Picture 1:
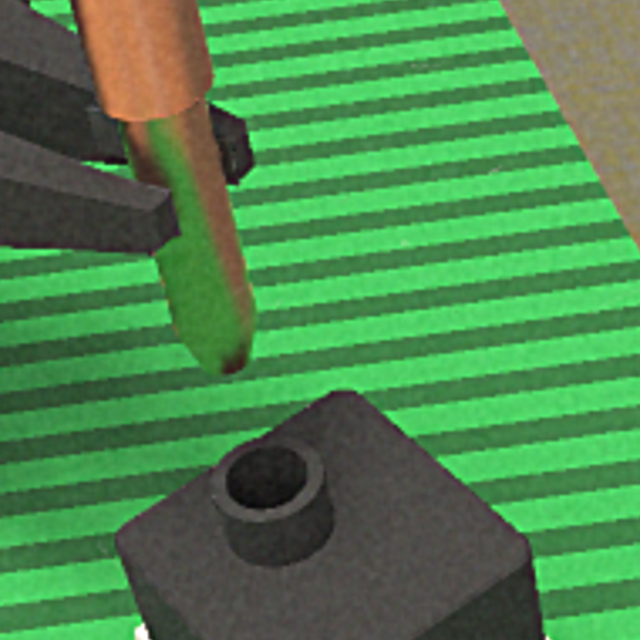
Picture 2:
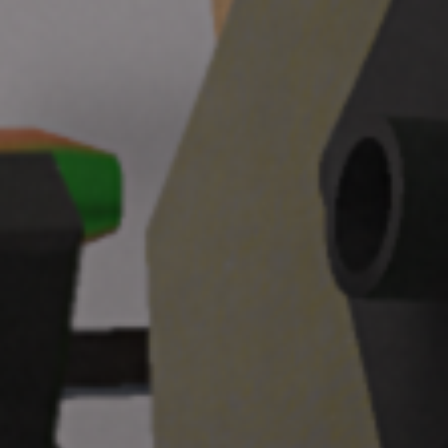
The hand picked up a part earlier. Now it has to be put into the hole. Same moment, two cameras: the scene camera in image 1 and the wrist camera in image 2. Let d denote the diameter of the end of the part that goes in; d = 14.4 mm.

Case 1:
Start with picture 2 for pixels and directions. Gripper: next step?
Tilt the part's rear end 8° toward the top of the picture, pivoting on its leading end. Move the part 1.0 mm toward the top of the picture and 1.7 mm away from the viewer. Then push it straight in.
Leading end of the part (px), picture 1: (226, 360)
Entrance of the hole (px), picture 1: (266, 477)
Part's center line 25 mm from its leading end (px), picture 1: (195, 241)
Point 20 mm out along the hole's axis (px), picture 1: (245, 401)
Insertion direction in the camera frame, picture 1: [0.25, 0.69, 0.68]
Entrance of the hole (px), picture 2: (361, 205)
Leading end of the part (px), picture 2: (113, 193)
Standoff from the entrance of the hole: 29.2 mm
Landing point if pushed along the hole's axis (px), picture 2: (367, 214)
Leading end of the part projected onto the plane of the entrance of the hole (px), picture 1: (258, 473)
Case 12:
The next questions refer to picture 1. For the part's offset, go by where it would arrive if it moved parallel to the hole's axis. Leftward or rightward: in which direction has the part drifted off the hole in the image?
Leftward
